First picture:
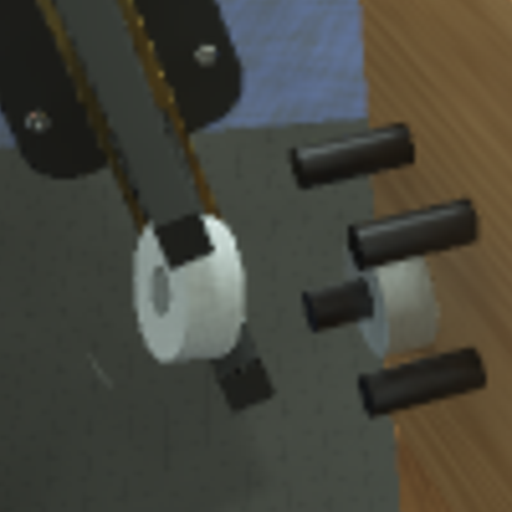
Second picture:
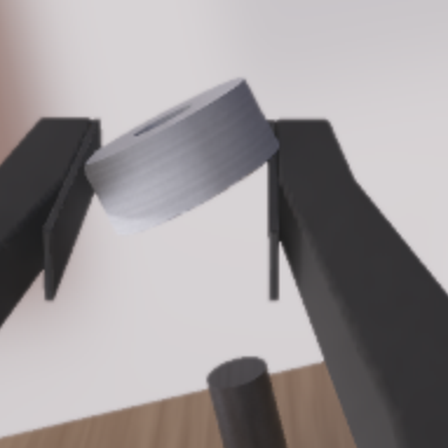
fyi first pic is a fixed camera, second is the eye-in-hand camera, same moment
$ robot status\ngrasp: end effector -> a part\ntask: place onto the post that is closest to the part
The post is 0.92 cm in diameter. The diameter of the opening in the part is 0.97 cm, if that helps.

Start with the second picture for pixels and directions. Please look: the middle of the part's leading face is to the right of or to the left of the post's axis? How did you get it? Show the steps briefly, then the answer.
Leading end at [199, 188], post at [236, 371]
Gap along the axis ≈ 28.2 mm
Pushed straight on, it lands at [244, 369]
Its miss has a component of 8.4 px to the right
Scale that way ≈ 6.84 px/mm
Offset = 8.4 / 6.84 = 1.2 mm
Answer: right

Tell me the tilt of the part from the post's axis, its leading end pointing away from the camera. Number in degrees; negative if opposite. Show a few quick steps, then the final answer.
If it were straight, the part would be seen about 74° from end-on
It's seen about 81° from end-on
Its back end leans 81 - 74 = 7° further from the camera, so its leading end points nearer to the camera
Answer: -7

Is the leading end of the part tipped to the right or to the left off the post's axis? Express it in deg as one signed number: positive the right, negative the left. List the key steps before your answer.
Leading end at [199, 188]
10 mm back along its center line: [167, 127]
If it were straight, that would be at [182, 123]
The difference has a component of 16.2 px to the left
At about 7.01 px/mm, that's 16.2 / 7.01 = 2.3 mm
Its back end leans asin(2.3 / 10) = 13° that way, so its leading end points to the right
Answer: +13
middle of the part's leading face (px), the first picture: [216, 287]
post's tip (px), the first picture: [355, 248]
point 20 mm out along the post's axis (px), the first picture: [256, 271]
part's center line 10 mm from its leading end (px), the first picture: [166, 290]
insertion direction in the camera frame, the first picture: [0.92, -0.23, 0.32]
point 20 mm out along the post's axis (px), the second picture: [204, 244]
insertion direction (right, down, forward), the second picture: [0.23, 0.97, 0.12]
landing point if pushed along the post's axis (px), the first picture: [355, 253]

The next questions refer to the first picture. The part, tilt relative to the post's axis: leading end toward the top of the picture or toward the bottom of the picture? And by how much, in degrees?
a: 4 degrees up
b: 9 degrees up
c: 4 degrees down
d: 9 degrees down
d

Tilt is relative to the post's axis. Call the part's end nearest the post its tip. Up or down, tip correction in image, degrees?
Up 9°
